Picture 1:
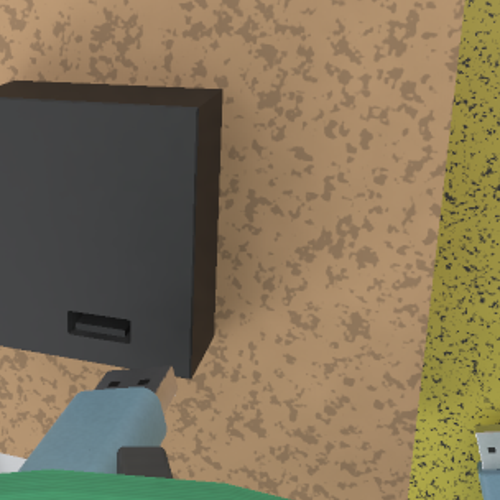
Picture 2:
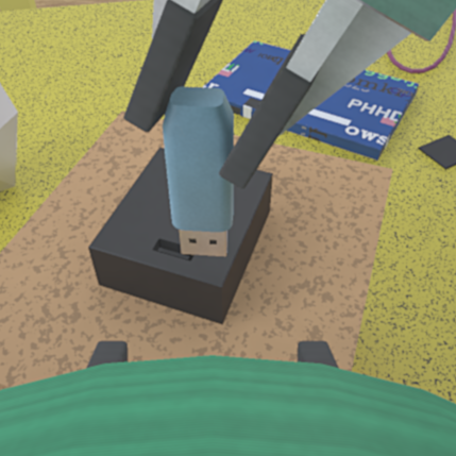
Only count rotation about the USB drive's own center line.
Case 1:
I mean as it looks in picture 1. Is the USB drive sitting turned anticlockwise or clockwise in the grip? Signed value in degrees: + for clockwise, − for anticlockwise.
-17
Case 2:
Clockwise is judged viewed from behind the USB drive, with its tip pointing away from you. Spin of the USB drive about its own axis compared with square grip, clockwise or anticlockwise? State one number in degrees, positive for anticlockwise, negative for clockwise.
+17
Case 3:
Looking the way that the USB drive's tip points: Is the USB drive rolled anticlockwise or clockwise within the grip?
Anticlockwise
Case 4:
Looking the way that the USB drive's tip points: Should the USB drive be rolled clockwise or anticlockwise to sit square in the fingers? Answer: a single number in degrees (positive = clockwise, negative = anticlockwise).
+17
